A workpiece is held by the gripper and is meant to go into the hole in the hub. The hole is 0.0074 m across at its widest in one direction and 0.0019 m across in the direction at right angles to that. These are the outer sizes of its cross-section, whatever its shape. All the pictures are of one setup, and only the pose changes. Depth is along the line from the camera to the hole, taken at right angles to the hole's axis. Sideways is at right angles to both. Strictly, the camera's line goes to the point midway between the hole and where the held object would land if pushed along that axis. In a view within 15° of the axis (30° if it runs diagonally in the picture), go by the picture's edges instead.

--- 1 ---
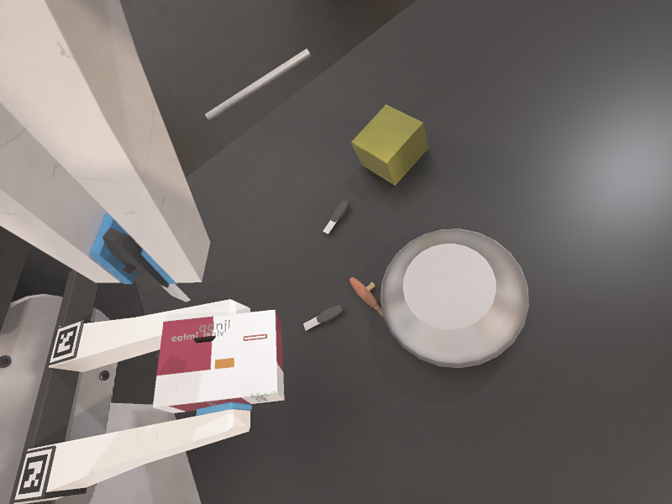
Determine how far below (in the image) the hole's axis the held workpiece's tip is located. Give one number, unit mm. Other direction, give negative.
-6
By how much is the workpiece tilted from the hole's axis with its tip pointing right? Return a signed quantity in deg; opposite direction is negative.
-1
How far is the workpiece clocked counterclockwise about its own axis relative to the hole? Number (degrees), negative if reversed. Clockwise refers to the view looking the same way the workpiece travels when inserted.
-29

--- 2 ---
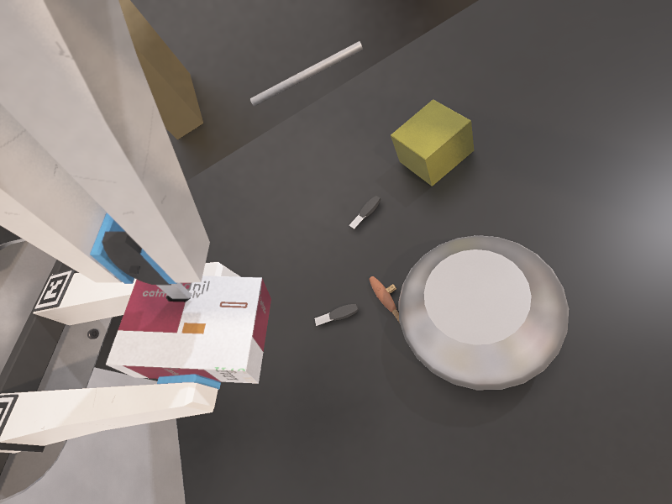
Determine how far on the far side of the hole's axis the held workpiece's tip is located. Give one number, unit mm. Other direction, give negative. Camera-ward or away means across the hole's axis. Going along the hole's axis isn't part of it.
-1
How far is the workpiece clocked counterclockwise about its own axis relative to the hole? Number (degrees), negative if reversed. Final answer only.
2

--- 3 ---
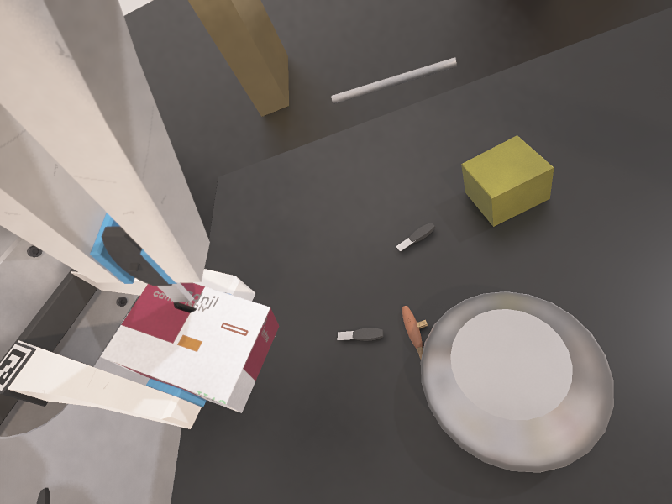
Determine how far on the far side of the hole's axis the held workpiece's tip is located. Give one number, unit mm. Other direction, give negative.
1
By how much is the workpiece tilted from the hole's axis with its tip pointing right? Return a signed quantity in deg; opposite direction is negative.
0
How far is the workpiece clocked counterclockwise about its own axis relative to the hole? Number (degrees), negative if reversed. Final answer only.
18

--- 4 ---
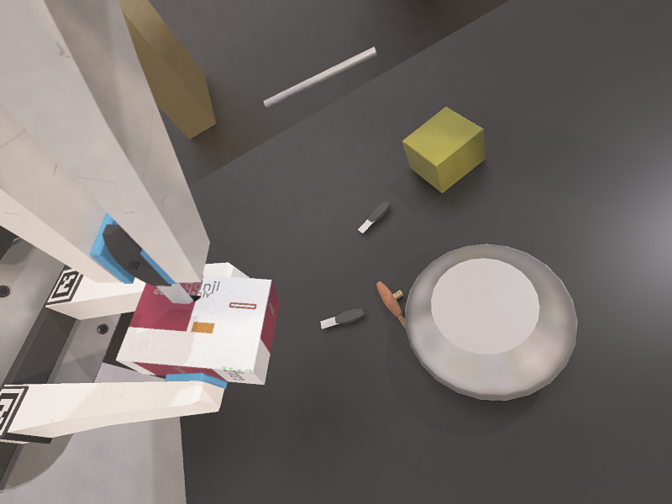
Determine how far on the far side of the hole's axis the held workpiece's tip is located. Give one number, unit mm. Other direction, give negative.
-2
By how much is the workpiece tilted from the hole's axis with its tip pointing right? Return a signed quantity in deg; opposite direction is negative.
0
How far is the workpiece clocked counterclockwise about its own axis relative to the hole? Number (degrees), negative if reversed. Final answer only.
2

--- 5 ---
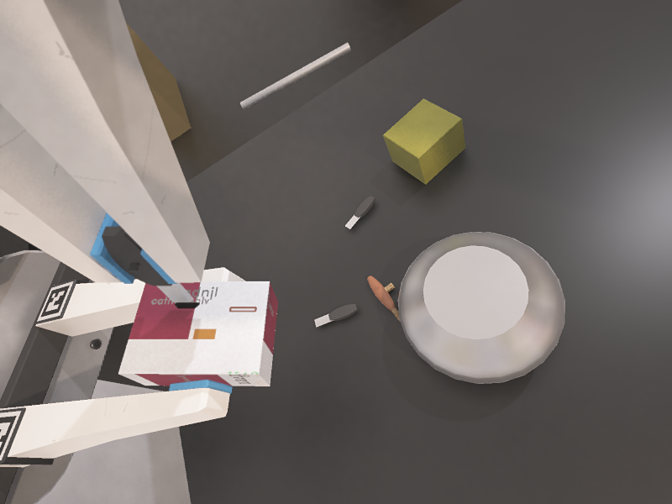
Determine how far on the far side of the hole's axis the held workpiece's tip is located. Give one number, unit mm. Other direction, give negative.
0
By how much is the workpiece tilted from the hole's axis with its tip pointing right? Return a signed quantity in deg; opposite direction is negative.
0
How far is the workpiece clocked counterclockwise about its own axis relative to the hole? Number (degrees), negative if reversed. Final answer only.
0

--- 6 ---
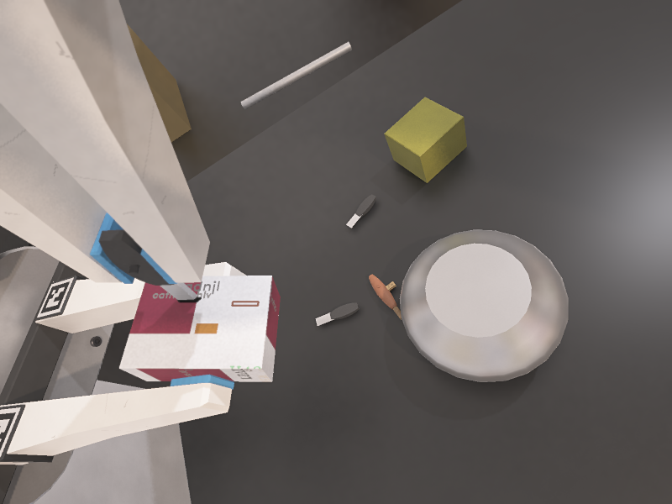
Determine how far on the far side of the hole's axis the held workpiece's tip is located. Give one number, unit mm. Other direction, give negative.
0
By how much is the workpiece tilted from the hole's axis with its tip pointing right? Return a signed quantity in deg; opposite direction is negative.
4
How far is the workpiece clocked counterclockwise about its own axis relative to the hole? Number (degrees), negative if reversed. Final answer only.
1

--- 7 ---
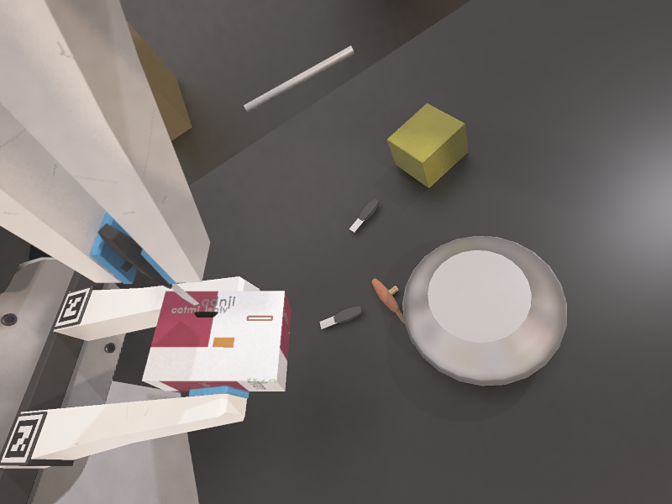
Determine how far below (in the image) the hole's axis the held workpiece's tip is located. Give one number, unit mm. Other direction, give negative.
-1
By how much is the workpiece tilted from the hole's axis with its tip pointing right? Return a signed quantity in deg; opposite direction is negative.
5
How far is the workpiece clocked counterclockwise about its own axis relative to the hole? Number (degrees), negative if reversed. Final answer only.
-30

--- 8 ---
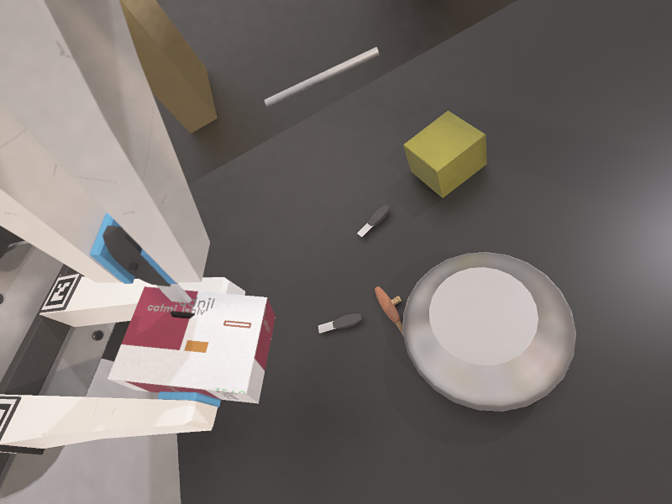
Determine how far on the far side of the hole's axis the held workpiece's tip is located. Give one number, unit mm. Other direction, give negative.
1
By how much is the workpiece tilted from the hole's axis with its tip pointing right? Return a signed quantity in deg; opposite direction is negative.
0
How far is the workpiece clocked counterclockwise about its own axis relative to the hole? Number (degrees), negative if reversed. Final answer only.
-1
